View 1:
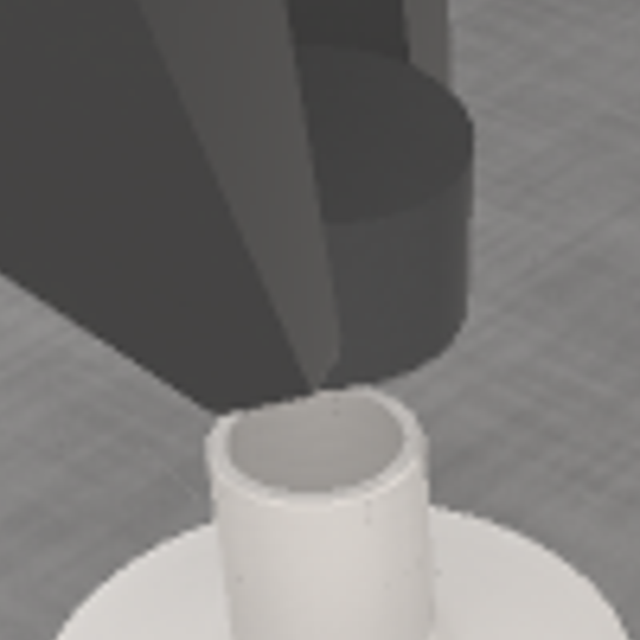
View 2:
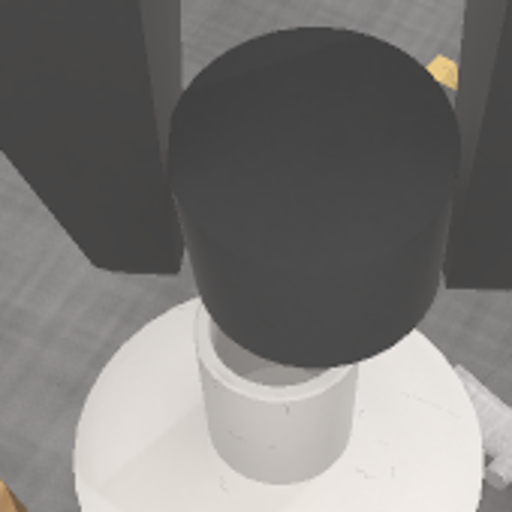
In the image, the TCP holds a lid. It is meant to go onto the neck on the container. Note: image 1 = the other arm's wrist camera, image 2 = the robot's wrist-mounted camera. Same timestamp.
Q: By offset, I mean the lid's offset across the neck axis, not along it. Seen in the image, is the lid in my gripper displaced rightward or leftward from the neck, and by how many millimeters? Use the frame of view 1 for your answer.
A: Rightward, 1.1 mm
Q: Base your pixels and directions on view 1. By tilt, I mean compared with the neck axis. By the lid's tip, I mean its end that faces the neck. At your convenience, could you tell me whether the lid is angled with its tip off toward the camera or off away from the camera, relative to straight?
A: Away
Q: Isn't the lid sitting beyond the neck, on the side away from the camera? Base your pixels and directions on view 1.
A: Yes
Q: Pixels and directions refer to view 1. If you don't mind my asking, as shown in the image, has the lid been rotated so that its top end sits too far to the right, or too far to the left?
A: Its top end sits 4° too far to the right.
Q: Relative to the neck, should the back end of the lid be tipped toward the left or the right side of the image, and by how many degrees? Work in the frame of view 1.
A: Toward the left side, 4 degrees
